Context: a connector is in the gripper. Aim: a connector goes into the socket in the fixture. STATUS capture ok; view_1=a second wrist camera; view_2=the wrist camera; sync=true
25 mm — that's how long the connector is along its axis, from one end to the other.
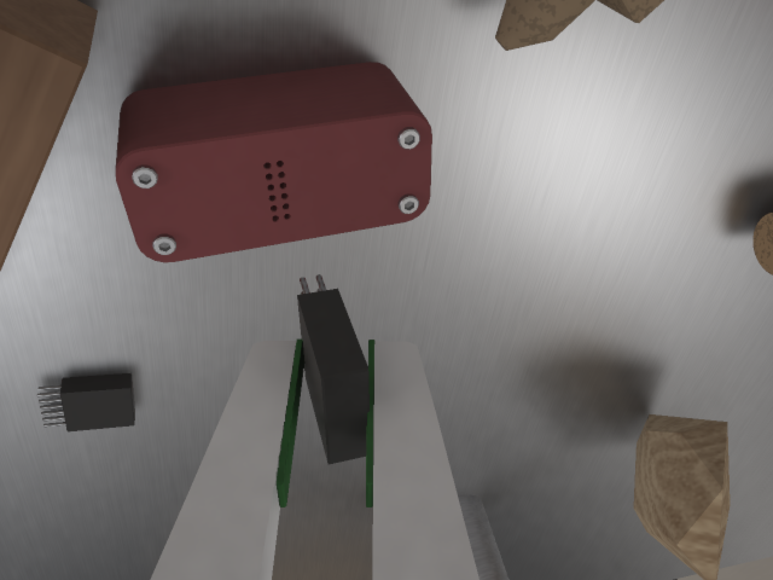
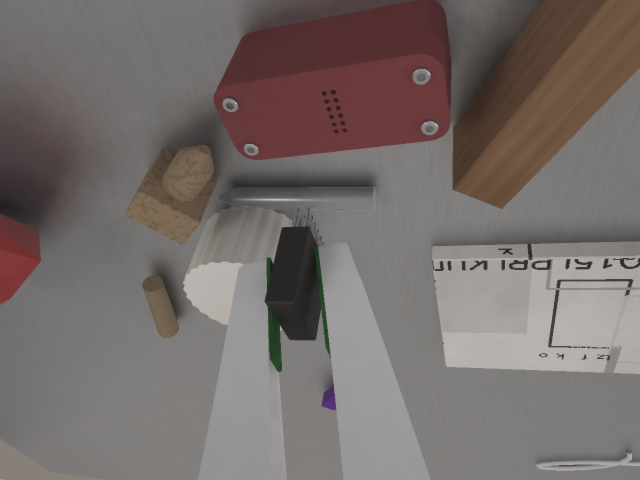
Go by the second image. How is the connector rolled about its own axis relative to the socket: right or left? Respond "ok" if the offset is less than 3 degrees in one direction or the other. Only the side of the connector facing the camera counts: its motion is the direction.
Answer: ok
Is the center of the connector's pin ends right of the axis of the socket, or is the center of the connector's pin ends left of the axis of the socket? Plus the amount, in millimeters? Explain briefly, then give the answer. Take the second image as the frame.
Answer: Tip at (310, 226), socket at (334, 112)
Gap along the axis ≈ 40.5 mm
Pushed straight in, it lands at (335, 117)
Its miss has a component of 2.3 px right
Scale that way ≈ 3.65 px/mm
Offset = 2.3 / 3.65 = 0.6 mm
=> Right, 0.6 mm
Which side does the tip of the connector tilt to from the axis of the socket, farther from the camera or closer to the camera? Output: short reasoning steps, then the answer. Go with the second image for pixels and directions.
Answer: If it were straight, the connector would be seen about 50° from end-on
It's seen about 54° from end-on
Its back end leans 54 - 50 = 4° farther from the camera, so its tip points closer to the camera
=> Closer
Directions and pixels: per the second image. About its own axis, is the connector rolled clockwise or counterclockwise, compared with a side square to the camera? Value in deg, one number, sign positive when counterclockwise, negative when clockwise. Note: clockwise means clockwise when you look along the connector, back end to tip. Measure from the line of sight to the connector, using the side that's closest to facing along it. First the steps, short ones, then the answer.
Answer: Across its tip, its midline runs from (302, 227) to (317, 226)
Square to the camera, that would run from (302, 225) to (317, 228)
So it's rolled about 22° counterclockwise
=> 22
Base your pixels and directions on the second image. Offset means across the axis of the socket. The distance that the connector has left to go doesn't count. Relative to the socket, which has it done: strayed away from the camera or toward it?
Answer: away
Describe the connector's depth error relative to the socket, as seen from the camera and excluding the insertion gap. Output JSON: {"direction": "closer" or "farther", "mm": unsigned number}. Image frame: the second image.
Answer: {"direction": "farther", "mm": 1.5}
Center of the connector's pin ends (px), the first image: (313, 311)
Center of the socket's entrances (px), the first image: (277, 192)
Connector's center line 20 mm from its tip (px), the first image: (340, 396)
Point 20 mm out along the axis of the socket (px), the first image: (293, 247)
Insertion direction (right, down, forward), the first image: [-0.27, -0.62, 0.74]
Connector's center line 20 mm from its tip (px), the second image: (295, 303)
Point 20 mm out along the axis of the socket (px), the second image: (323, 161)
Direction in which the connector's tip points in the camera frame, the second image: [0.15, -0.81, 0.57]
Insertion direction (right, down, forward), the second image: [0.16, -0.76, 0.63]
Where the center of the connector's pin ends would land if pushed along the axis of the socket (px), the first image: (277, 185)
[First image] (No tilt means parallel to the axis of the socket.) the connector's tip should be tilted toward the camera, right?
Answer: yes
